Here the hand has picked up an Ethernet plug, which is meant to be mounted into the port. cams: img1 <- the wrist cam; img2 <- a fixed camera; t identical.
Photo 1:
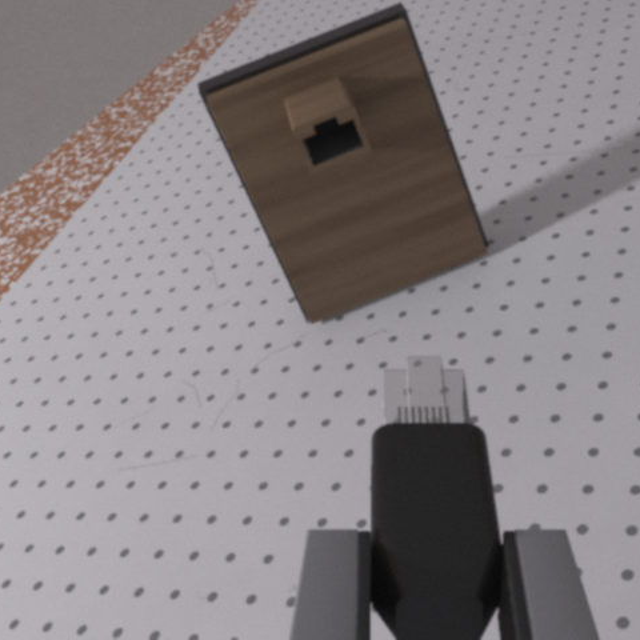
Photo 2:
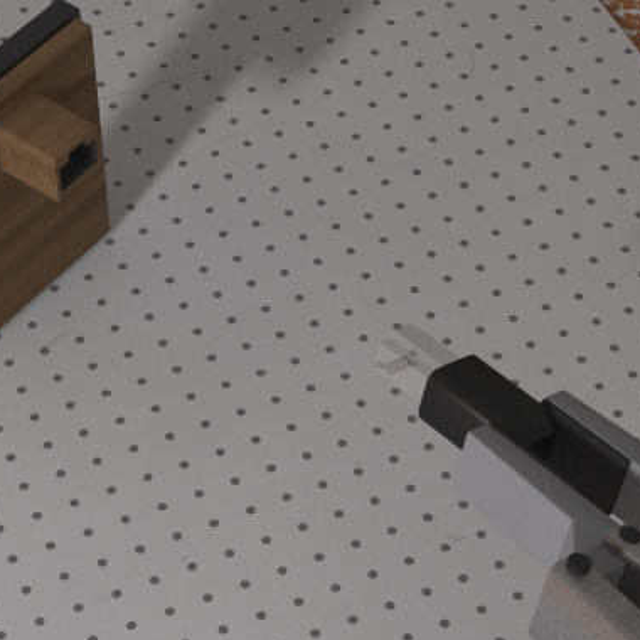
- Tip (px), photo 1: [423, 386]
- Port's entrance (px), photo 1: [333, 142]
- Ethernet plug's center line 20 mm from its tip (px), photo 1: [429, 486]
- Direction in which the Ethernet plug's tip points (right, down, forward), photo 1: [0.00, -0.40, 0.91]
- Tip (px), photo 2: [394, 346]
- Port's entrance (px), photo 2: [78, 165]
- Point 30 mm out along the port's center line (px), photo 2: [182, 225]
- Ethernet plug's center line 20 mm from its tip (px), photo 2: [463, 398]
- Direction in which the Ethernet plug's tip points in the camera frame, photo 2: [-0.67, -0.54, 0.51]
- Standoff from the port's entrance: 86.8 mm
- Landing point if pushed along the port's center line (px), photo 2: [80, 163]
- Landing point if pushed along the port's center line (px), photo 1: [336, 141]
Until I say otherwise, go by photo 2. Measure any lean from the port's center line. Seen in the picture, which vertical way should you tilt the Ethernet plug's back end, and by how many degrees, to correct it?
Up, 6°
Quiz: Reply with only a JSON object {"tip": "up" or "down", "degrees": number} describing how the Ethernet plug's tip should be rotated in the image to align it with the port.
{"tip": "down", "degrees": 6}
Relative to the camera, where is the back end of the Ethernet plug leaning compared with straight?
Toward the camera
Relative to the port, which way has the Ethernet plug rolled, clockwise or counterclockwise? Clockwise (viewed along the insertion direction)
Clockwise
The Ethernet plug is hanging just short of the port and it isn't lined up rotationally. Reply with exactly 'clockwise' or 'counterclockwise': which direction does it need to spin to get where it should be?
counterclockwise
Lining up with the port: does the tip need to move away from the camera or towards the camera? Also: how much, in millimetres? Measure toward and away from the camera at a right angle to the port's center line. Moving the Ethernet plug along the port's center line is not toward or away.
0.3 mm towards
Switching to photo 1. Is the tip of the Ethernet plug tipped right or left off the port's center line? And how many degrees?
10° right
